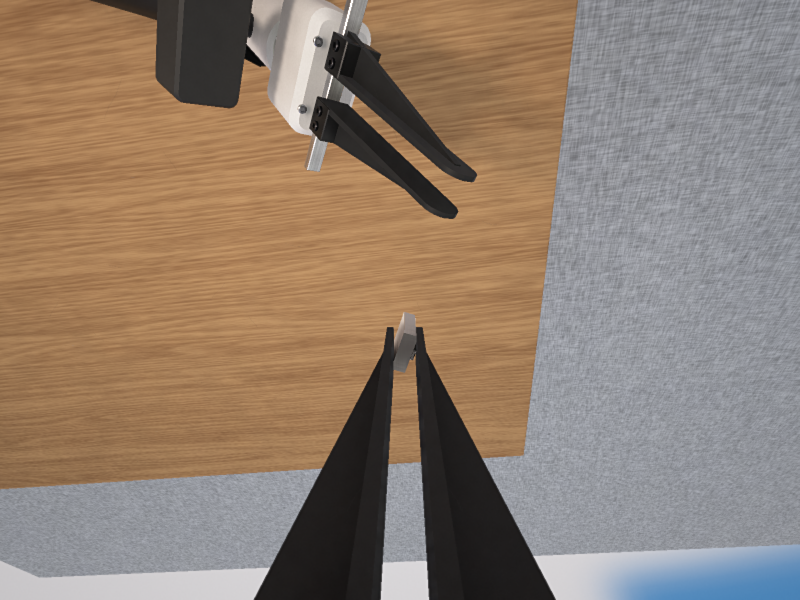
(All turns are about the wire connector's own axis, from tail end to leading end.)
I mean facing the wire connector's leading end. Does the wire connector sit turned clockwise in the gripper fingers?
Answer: No
